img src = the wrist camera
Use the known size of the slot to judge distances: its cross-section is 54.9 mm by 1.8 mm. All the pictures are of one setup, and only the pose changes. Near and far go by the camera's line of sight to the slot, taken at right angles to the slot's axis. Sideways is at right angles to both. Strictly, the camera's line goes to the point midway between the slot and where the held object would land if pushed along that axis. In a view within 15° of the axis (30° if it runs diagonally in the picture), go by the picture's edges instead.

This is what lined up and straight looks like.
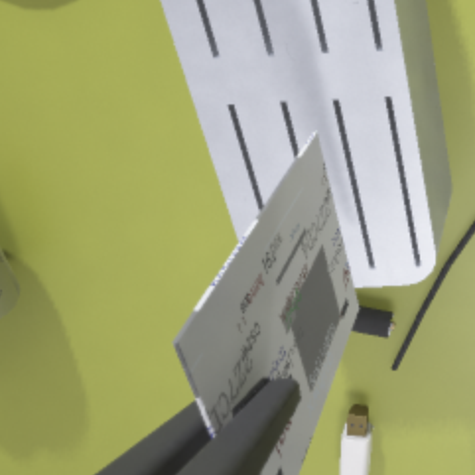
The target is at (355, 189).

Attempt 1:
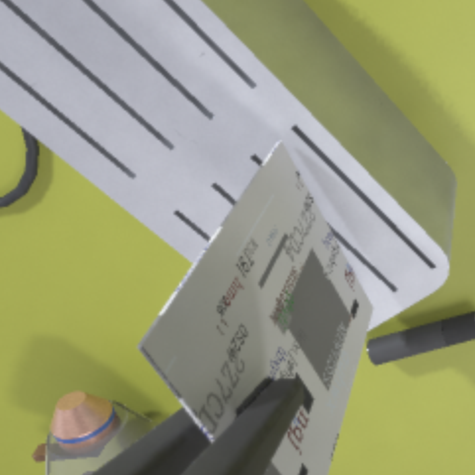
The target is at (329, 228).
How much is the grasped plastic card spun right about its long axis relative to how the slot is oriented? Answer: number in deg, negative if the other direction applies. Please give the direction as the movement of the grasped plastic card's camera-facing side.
16.6
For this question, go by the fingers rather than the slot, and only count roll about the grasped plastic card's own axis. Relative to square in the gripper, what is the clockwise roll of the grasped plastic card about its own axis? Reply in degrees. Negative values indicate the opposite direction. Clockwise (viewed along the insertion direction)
-14.6

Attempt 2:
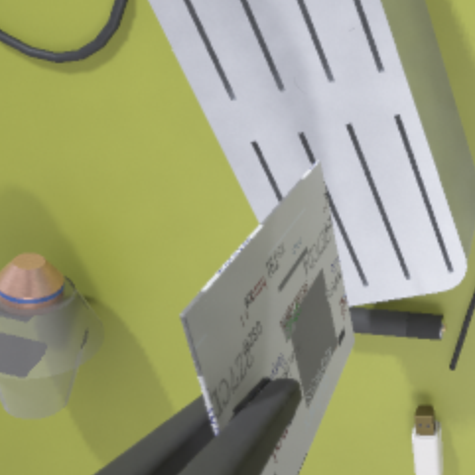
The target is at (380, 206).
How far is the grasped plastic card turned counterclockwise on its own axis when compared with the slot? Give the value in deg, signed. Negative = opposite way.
-8.6
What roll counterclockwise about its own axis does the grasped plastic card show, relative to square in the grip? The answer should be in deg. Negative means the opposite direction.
0.0

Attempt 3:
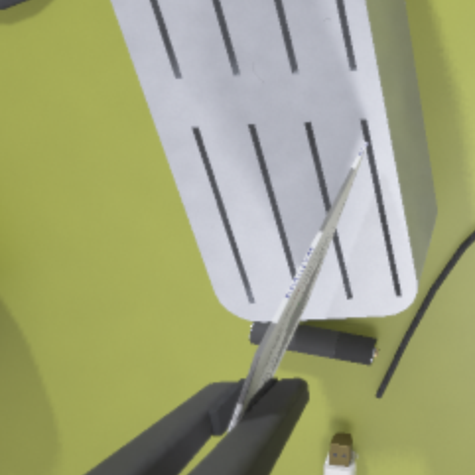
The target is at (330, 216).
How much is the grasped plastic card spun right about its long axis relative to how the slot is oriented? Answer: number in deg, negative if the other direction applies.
28.7
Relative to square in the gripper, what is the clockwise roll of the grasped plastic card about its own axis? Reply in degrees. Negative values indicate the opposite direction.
28.7

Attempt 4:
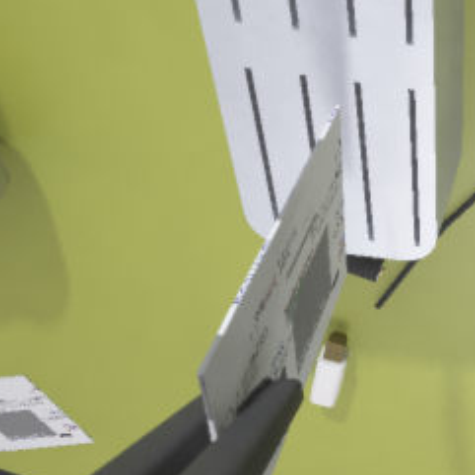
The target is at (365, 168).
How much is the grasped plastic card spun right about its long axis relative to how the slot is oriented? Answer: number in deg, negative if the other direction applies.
2.9
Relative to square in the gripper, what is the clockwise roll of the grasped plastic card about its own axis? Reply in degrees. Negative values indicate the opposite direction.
11.5
